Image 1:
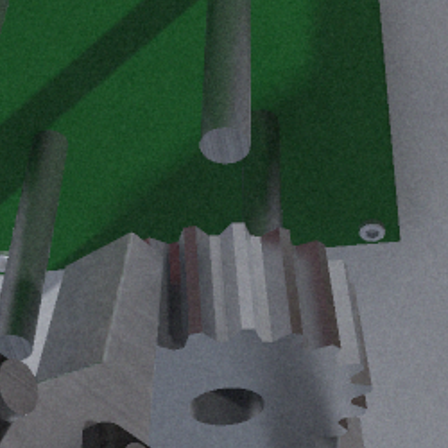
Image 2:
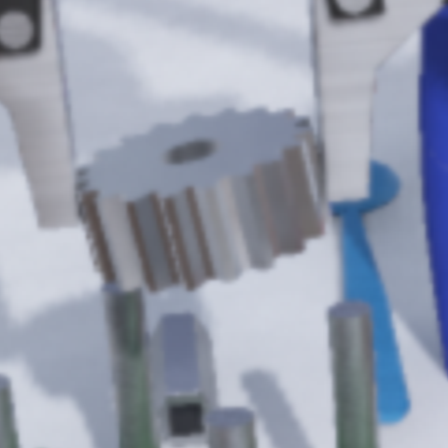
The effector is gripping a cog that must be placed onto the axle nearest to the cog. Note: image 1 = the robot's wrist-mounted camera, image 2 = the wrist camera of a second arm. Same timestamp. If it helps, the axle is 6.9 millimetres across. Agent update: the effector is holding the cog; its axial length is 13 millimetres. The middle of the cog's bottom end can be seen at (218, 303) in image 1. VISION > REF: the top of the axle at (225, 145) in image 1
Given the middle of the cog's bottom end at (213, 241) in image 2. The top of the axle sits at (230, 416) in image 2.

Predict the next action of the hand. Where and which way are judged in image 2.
Swing the cog's rear end 8° right, pivoting on its leading end. Then slide it straight on.
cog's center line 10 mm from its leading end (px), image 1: (224, 382)
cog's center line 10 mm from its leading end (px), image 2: (196, 172)
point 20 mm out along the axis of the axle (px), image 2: (217, 282)
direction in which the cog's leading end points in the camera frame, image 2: [0.25, 0.89, 0.39]
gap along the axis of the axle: 25.9 mm
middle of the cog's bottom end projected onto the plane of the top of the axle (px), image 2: (229, 415)
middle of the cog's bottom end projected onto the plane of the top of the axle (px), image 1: (222, 147)
